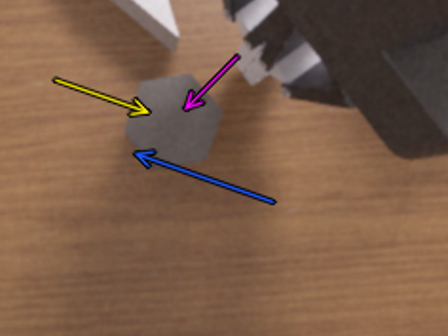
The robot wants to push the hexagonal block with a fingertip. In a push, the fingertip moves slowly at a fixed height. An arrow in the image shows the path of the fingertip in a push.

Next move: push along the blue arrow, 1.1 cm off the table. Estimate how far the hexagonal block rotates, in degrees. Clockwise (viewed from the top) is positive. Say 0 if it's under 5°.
53

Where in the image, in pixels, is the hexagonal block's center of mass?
(172, 123)

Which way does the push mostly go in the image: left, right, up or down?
left

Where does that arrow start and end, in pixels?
From (273, 202) to (136, 154)
